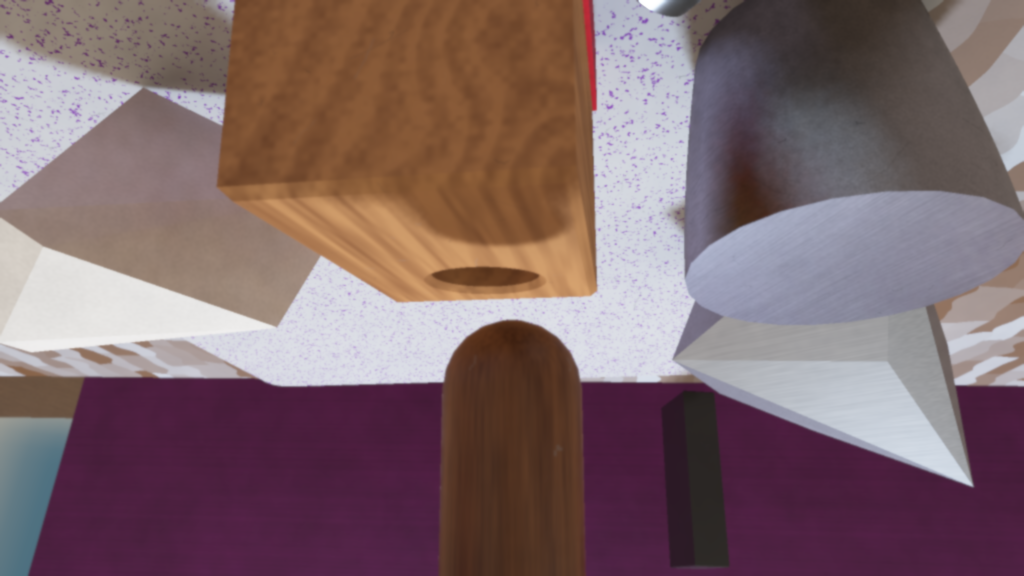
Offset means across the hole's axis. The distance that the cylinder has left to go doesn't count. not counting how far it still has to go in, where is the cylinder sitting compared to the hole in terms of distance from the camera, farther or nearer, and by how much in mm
nearer, 25.6 mm
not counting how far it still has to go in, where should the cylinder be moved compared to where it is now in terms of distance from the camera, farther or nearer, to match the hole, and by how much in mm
farther, 25.6 mm
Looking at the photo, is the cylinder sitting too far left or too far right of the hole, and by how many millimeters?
Too far right, 4.2 mm
